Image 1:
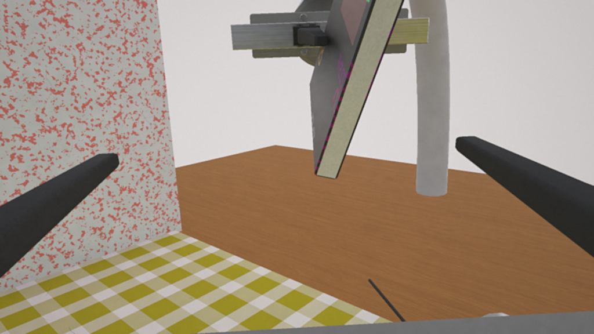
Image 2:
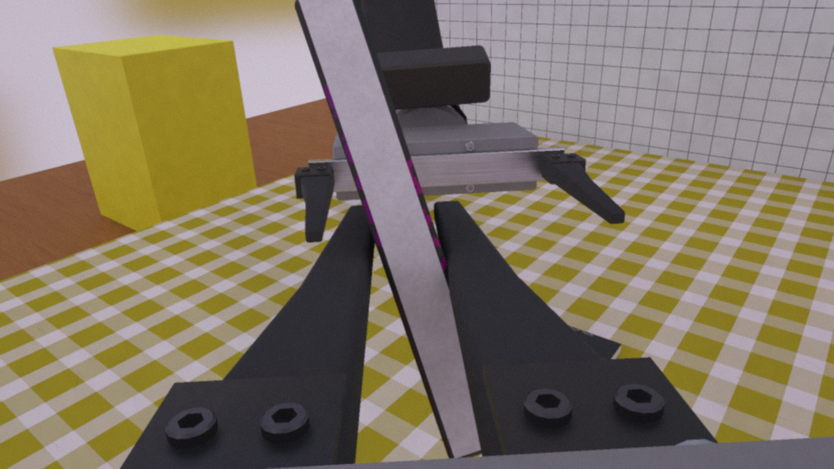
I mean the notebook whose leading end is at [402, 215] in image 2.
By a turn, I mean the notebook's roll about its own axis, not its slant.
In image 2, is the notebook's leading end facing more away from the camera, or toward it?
Away
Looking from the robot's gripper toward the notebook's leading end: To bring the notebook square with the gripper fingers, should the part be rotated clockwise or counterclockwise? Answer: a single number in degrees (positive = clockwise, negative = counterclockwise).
16
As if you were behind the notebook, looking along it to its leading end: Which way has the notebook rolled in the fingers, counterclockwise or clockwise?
Counterclockwise
